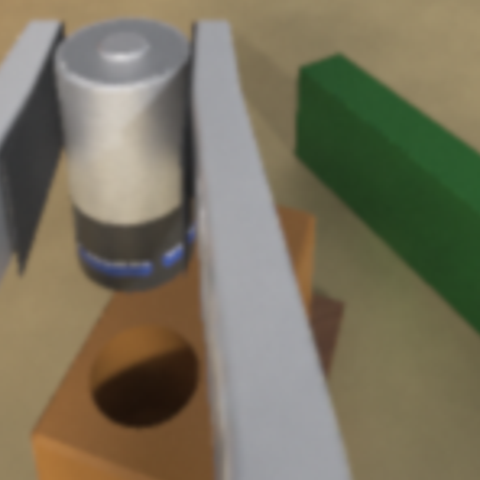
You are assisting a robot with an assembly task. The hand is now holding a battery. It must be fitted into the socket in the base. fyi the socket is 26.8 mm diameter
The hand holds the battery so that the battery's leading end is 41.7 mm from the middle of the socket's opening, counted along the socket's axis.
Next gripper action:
It's lined up and straight, so guide it straight in.
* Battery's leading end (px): x=136, y=244
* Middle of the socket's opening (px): x=144, y=373
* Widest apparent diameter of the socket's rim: 114 px
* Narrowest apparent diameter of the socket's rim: 100 px
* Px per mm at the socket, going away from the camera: 3.8
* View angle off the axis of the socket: 36 degrees
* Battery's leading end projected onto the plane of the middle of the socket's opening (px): x=145, y=373
